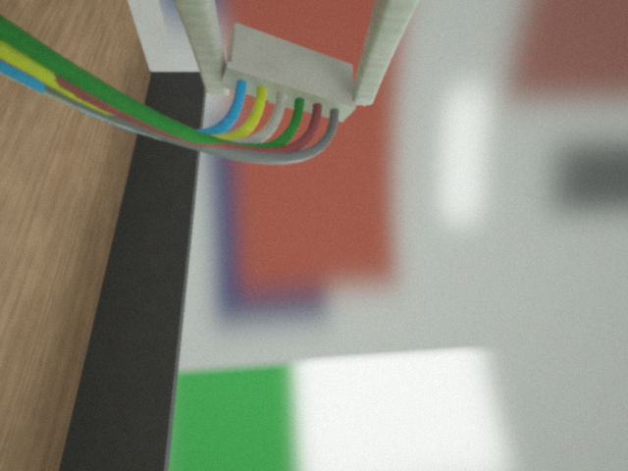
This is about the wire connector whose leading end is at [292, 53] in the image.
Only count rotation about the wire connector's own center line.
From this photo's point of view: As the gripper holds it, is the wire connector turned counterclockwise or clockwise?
Clockwise
